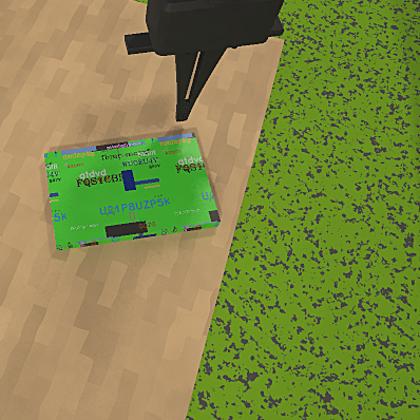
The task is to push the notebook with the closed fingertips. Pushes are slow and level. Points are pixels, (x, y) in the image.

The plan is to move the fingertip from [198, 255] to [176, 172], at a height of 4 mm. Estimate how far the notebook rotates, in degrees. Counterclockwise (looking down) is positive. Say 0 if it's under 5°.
30
